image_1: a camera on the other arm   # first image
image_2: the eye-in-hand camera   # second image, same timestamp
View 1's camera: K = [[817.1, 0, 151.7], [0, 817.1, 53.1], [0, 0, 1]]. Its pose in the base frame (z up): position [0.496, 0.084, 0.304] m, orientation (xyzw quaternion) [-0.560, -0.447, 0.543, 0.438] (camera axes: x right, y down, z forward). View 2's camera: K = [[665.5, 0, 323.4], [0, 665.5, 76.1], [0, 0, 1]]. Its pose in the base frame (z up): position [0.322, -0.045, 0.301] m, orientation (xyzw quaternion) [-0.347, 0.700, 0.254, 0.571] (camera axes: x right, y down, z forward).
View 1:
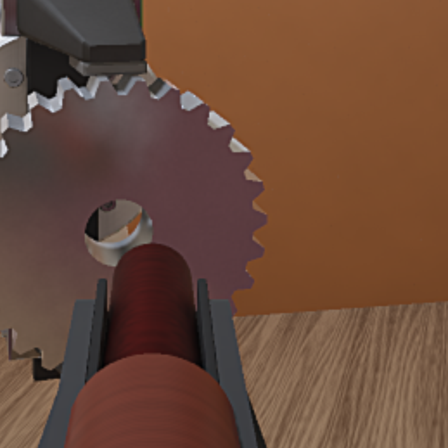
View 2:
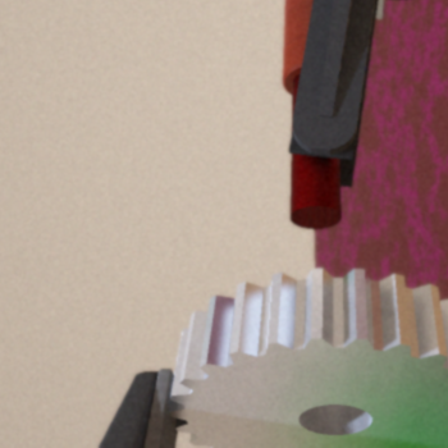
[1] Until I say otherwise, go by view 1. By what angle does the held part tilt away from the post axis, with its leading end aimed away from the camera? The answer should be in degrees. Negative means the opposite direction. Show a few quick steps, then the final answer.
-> Leading end at [119, 233]
10 mm back along its center line: [110, 214]
If it were straight, that would be at [121, 214]
The difference has a component of 0.4 px closer to the camera
At about 5.26 px/mm, that's 0.4 / 5.26 = 0.1 mm
Its tail end leans asin(0.1 / 10) = 1° that way, so its leading end points farther from the camera
Answer: +1
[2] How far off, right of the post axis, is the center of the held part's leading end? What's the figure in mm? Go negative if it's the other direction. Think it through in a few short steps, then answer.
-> Leading end at [119, 233], post at [152, 281]
Gap along the axis ≈ 29.0 mm
Pushed straight on, it lands at [110, 304]
Its miss has a component of 40.2 px left
Scale that way ≈ 7.3 px/mm
Offset = 40.2 / 7.3 = 5.5 mm
Answer: -5.5
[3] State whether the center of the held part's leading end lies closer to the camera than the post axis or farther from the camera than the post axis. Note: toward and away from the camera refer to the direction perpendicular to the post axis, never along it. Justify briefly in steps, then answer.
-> View 1: leading end at [119, 233], post at [152, 281]
View 2: leading end at [334, 354], post at [315, 218]
Let g be the gap along the axis, d the offset away from view 1's camera, and s the offset to the right in view 1
s ≈ -5.5 mm
In view 1 it looks 8.0 mm out along the axis: 0.38 g - 0.92 d - 0.06 s = 8.0
In view 2 it looks 23.5 mm out along the axis: 0.9 g - 0.04 d + 0.44 s = 23.5
Solving: g = 29.0 mm, d = 3.6 mm
Answer: Farther
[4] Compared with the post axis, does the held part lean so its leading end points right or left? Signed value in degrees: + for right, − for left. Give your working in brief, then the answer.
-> Leading end at [119, 233]
10 mm back along its center line: [110, 214]
If it were straight, that would be at [121, 214]
The difference has a component of 10.4 px left
At about 5.43 px/mm, that's 10.4 / 5.43 = 1.9 mm
Its tail end leans asin(1.9 / 10) = 11° that way, so its leading end points right
Answer: +11
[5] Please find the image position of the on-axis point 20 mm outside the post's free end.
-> [152, 232]
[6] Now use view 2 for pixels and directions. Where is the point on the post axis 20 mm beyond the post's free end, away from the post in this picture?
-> [316, 314]
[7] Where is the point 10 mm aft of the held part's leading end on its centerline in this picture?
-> [335, 414]
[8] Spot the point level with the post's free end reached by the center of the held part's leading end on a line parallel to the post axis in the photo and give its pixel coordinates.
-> [331, 205]
